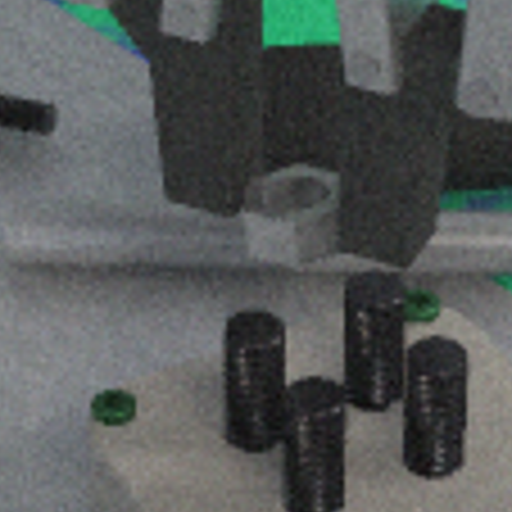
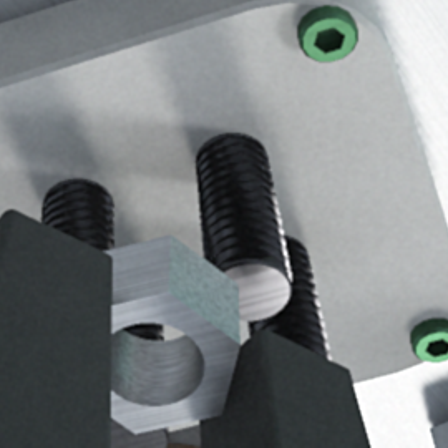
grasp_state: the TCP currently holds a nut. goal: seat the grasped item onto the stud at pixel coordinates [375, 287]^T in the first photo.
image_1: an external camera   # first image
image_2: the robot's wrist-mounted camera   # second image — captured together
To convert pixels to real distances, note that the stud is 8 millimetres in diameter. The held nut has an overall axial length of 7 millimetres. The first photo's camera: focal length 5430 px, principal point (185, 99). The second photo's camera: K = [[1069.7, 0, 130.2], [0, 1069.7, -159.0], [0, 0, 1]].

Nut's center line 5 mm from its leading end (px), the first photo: (297, 205)

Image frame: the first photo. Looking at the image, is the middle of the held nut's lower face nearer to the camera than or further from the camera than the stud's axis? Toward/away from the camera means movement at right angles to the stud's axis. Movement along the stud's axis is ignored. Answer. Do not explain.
Further

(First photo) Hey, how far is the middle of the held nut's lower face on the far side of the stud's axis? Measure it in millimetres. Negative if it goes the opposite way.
3.2
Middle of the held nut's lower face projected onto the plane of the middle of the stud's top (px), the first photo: (300, 270)
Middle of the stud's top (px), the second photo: (250, 293)
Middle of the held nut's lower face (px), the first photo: (300, 239)
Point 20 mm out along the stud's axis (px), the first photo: (378, 159)

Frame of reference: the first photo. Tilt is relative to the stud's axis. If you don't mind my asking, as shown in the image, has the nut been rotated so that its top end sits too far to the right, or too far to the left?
Its top end sits 6° too far to the left.

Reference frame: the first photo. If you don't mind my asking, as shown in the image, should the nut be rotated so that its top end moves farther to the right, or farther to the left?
Its top end should move 6° farther to the right.
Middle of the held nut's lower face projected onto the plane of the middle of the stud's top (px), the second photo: (153, 256)
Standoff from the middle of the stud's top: 4.9 mm

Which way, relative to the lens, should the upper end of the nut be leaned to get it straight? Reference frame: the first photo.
Toward the lens

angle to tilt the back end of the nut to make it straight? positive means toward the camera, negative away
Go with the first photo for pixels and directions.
+6°

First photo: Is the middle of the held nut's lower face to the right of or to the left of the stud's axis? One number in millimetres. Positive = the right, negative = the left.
-9.6

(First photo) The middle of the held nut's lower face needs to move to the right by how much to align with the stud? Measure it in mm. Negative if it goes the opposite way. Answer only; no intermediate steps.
9.6
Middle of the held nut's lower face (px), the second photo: (155, 301)
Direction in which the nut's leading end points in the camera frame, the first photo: [0.10, 0.87, 0.49]
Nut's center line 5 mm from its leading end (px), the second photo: (152, 347)

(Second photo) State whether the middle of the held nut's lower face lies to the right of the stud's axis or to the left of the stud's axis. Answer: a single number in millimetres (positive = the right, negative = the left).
-8.4

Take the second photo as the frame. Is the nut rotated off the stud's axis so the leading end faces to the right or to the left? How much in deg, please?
Right, 4°

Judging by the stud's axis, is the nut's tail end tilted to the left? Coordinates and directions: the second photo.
Yes
